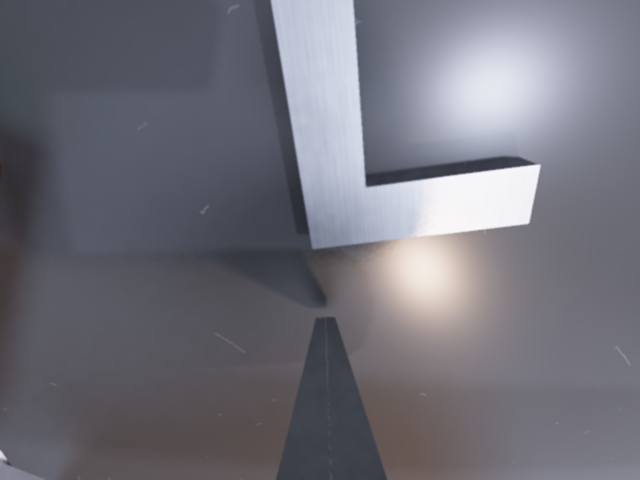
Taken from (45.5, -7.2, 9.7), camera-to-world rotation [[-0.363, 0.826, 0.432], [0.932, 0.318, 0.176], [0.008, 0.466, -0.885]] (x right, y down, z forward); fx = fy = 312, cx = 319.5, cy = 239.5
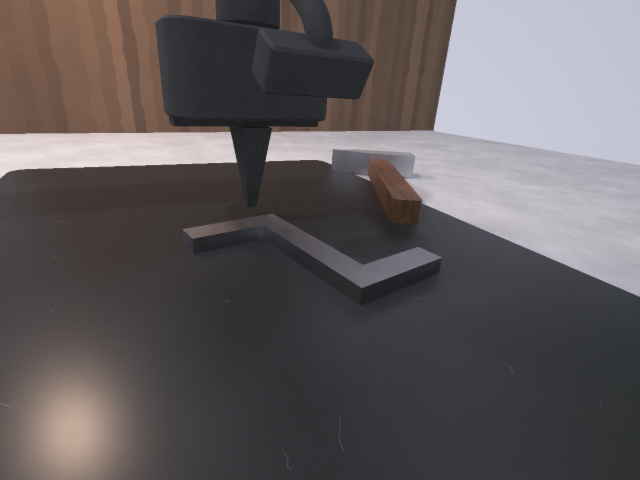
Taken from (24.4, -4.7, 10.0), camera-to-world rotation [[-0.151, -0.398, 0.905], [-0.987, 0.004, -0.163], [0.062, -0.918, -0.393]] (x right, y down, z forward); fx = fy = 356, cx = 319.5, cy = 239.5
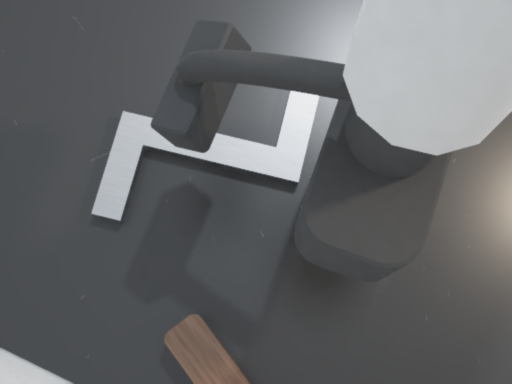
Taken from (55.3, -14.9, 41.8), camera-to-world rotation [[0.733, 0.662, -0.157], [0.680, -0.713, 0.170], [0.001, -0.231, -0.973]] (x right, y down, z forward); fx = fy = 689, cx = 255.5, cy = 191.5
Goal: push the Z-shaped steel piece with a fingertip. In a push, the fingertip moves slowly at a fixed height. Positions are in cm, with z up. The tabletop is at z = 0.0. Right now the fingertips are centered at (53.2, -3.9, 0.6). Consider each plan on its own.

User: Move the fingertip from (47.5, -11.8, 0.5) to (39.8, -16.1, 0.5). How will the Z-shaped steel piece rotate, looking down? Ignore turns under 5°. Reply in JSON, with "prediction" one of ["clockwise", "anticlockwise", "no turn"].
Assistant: {"prediction": "clockwise"}

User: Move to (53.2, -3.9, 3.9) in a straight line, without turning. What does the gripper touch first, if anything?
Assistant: Nothing

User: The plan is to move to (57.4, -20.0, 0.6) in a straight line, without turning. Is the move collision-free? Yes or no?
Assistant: No

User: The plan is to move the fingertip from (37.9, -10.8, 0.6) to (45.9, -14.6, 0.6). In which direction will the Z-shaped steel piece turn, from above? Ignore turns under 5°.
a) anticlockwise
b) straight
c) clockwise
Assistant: a

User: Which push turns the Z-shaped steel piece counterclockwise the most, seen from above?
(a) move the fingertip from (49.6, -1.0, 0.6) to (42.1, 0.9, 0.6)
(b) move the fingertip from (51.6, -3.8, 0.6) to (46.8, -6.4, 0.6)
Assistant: (a)

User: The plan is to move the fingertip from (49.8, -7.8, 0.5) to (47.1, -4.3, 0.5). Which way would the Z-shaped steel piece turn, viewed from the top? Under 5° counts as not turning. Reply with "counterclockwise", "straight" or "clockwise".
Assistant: counterclockwise
